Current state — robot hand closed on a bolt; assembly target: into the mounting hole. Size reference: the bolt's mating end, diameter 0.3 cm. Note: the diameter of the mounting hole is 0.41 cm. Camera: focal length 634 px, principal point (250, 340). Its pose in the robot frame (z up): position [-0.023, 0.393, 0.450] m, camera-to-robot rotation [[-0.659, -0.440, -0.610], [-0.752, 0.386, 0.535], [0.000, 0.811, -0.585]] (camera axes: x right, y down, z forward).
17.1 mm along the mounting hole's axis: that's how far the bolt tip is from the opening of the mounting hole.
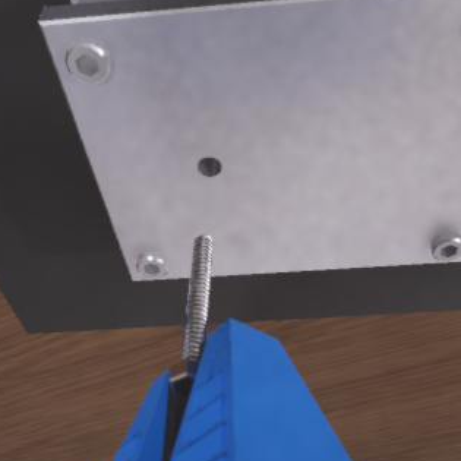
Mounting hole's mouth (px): (209, 167)
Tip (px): (204, 240)
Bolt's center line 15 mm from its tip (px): (196, 316)
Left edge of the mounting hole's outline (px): (197, 166)
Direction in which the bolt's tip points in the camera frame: [0.02, -0.78, 0.62]
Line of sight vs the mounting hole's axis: 39 degrees
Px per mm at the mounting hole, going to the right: 6.1
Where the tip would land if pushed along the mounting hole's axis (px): (208, 166)
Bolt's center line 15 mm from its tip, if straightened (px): (199, 320)
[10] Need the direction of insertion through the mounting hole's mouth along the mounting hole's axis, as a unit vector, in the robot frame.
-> [0.00, 0.00, -1.00]
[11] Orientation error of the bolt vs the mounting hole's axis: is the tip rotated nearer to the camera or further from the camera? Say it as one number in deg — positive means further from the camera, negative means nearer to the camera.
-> +3
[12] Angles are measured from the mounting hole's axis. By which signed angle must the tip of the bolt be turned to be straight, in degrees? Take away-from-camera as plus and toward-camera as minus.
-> -3°
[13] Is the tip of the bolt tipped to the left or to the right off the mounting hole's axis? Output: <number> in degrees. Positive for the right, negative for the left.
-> +2
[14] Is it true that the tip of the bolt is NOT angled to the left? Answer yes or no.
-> yes
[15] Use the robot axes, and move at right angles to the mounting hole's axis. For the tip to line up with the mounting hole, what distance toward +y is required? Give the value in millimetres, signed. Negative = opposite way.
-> -0.1
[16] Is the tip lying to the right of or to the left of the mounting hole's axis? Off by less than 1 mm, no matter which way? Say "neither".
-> neither
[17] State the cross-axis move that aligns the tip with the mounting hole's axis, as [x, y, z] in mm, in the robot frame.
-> [-0.2, -0.1, 0.0]
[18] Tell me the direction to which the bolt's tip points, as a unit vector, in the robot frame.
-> [-0.05, 0.02, -1.00]
